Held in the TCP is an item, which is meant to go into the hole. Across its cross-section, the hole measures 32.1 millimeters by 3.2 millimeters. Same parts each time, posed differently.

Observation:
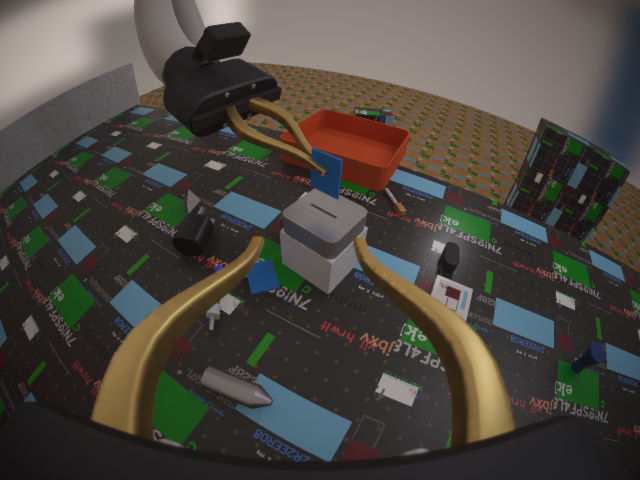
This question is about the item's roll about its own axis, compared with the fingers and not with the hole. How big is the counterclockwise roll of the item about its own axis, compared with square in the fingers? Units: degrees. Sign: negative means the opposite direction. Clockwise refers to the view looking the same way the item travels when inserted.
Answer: 0
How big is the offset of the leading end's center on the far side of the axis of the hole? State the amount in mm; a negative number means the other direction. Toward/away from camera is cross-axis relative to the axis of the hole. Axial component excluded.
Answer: 0
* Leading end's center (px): [324, 192]

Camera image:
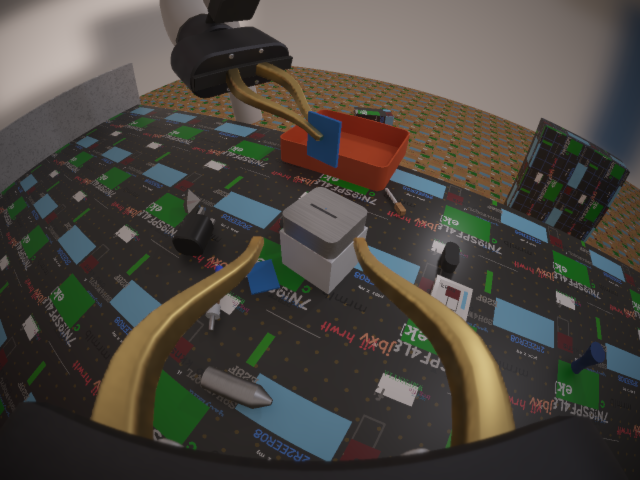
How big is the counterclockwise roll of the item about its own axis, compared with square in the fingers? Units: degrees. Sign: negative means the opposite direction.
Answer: 6
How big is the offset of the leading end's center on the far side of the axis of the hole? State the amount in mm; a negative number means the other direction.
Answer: -4
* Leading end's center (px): [321, 160]

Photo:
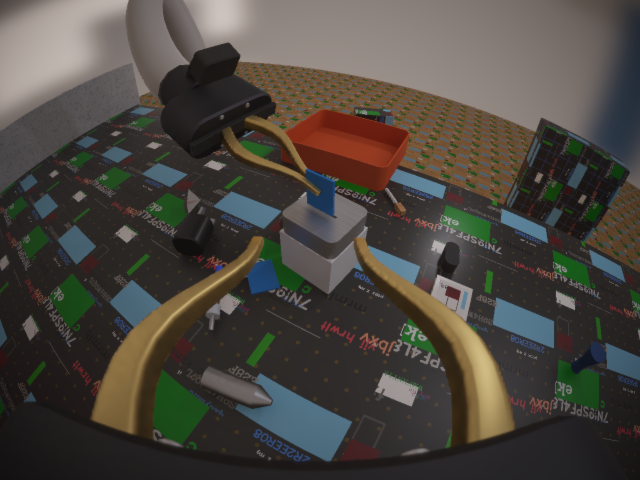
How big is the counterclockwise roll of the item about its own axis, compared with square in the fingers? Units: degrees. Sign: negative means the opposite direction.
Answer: 0
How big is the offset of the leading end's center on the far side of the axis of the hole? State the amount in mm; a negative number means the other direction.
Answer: -1
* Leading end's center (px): [320, 209]

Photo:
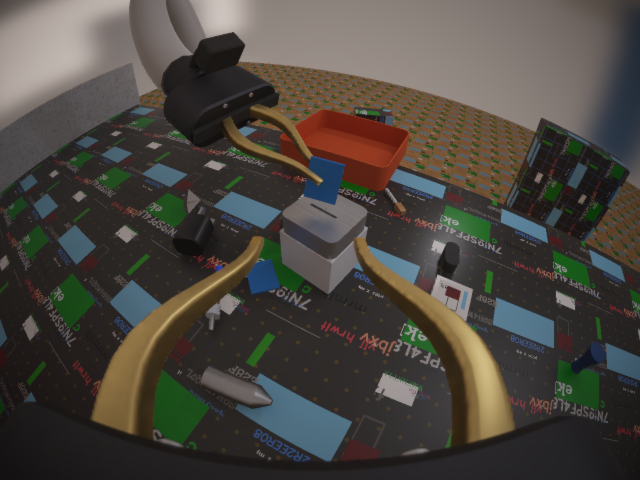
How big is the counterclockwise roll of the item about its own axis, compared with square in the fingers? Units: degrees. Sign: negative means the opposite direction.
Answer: 24
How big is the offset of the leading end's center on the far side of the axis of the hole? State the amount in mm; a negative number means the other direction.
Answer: 0
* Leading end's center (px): [319, 200]

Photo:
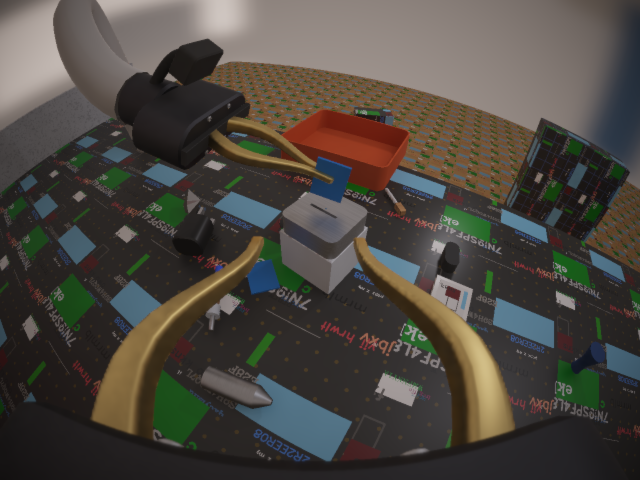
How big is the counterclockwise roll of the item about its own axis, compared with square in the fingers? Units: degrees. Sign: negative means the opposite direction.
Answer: 0
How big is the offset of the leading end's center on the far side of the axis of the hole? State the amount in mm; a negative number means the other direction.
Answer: 6
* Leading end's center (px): [325, 197]

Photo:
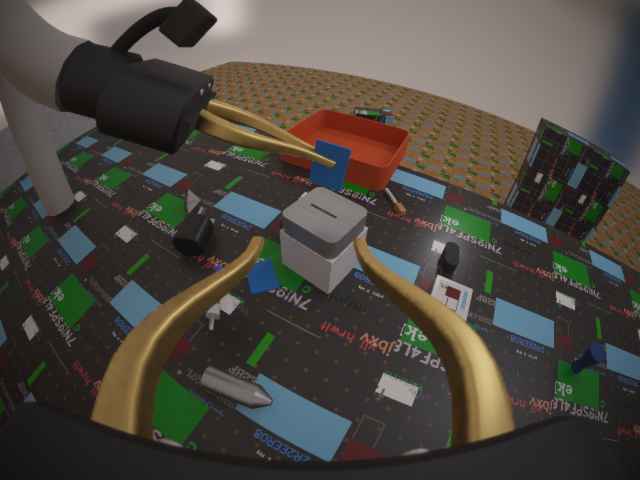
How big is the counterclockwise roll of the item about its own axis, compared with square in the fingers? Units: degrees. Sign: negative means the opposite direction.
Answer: -31
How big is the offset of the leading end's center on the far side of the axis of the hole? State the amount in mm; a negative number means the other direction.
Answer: 0
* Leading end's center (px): [324, 186]

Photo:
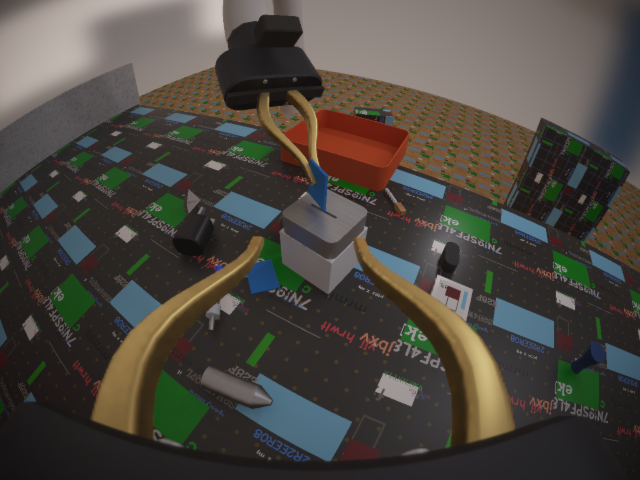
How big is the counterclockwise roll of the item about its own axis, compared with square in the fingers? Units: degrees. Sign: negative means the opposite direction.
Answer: 0
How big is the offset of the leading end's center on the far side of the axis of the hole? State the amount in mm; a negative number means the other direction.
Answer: 7
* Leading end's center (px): [316, 201]
